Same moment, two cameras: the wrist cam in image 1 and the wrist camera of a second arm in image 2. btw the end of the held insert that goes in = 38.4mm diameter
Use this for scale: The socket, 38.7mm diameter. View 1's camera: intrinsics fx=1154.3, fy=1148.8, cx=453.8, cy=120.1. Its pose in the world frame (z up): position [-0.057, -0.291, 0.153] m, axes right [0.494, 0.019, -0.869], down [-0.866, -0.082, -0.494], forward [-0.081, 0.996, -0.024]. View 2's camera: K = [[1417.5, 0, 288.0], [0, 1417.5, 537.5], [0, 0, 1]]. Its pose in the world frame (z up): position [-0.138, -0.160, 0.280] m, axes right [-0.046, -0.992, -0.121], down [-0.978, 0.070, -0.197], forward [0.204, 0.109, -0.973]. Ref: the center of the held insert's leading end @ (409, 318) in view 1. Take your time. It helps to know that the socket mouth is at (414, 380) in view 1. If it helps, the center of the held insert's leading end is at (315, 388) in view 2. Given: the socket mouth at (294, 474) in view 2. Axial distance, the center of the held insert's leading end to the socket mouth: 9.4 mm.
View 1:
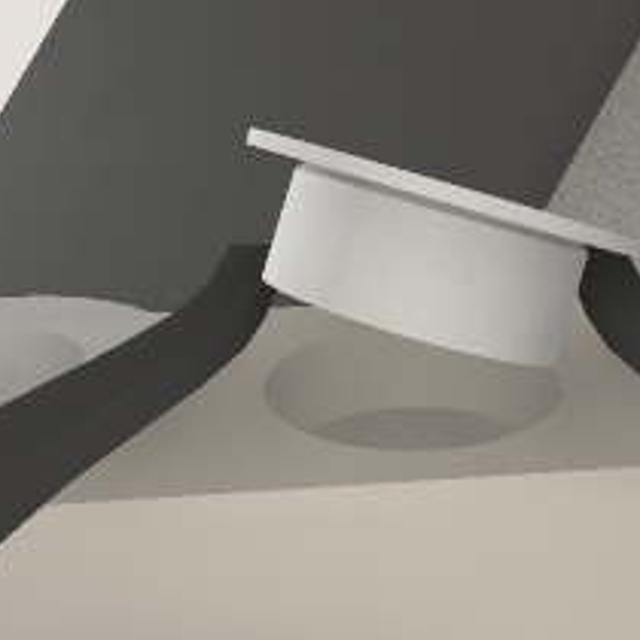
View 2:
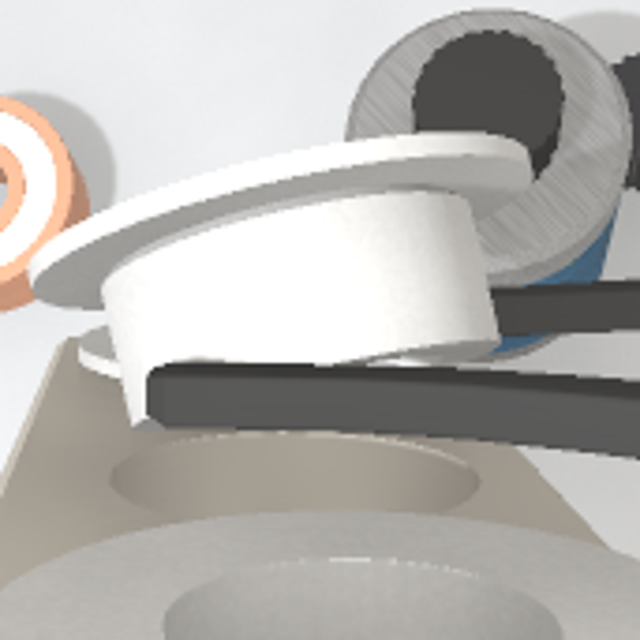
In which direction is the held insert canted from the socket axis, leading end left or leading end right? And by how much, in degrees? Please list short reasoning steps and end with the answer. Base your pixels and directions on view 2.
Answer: Leading end at (315, 388)
10 mm back along its center line: (294, 292)
If it were straight, that would be at (317, 289)
The difference has a component of 23.3 px left
At about 9.87 px/mm, that's 23.3 / 9.87 = 2.4 mm
Its rear end leans asin(2.4 / 10) = 14° that way, so its leading end points right
=> 14 degrees right

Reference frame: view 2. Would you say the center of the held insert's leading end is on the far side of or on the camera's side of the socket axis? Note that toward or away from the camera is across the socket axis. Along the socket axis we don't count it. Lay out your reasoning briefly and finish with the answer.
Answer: View 2: leading end at (315, 388), socket at (294, 474)
View 1: leading end at (409, 318), socket at (414, 380)
Let g be the gap along the axis, d the offset away from view 2's camera, and s the offset to the right in view 2
s ≈ 2.1 mm
In view 2 it looks 8.9 mm out along the axis: 0.96 g + 0.26 d = 8.9
In view 1 it looks -0.6 mm across the axis (right is positive): 1.0 d + 0.01 s = -0.6
Solving: g = 9.4 mm, d = -0.6 mm
=> Camera's side

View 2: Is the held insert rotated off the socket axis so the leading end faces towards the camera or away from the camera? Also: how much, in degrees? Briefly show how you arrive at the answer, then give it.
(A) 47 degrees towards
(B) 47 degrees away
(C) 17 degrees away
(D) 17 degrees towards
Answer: If it were straight, the held insert would be seen about 78° from end-on
It's seen about 95° from end-on
Its rear end leans 95 - 78 = 17° away from the camera, so its leading end points towards the camera
=> D

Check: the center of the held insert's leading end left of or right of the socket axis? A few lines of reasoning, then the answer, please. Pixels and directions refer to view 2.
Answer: Leading end at (315, 388), socket at (294, 474)
Gap along the axis ≈ 9.4 mm
Pushed straight in, it lands at (314, 476)
Its miss has a component of 19.6 px right
Scale that way ≈ 9.55 px/mm
Offset = 19.6 / 9.55 = 2.1 mm
=> Right

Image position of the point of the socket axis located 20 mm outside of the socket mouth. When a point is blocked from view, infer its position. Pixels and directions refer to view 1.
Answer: (414, 232)

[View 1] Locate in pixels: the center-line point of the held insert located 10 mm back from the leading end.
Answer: (432, 242)

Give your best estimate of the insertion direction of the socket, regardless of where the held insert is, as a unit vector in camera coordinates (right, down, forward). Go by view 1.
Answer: [-0.01, 0.98, 0.19]

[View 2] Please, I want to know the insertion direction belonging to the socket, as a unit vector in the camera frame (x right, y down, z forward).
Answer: [-0.01, 0.95, 0.31]

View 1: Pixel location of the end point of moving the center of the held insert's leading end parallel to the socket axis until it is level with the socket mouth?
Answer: (410, 387)

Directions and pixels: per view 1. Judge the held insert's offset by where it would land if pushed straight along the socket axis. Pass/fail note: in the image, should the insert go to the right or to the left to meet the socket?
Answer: To the right

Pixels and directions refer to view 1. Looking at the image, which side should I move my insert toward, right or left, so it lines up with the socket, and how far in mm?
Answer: Right, 0.6 mm

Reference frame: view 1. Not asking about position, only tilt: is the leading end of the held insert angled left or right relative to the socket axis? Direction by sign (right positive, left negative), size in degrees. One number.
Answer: -17

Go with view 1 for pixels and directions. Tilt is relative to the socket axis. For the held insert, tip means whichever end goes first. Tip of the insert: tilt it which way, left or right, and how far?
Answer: 17° to the right
